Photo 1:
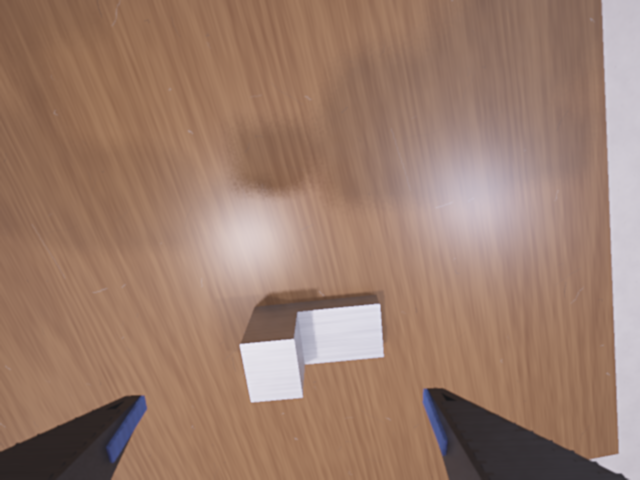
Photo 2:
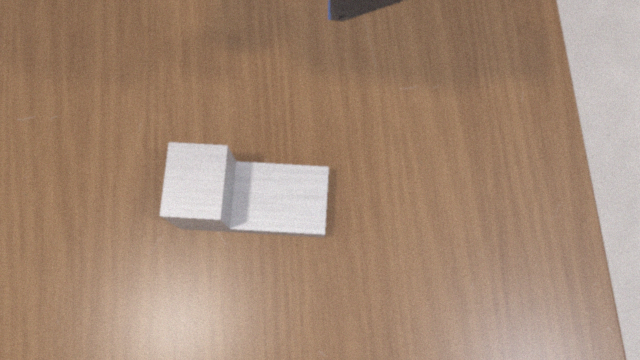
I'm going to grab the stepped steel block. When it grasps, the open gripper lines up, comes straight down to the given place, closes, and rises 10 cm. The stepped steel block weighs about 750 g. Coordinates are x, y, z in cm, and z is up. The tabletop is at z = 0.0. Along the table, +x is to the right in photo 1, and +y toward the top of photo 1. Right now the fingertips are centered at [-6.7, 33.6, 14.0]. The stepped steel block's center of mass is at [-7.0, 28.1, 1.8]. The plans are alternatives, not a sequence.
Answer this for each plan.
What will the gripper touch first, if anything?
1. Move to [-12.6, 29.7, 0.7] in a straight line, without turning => The stepped steel block
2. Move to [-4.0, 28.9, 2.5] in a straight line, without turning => The stepped steel block
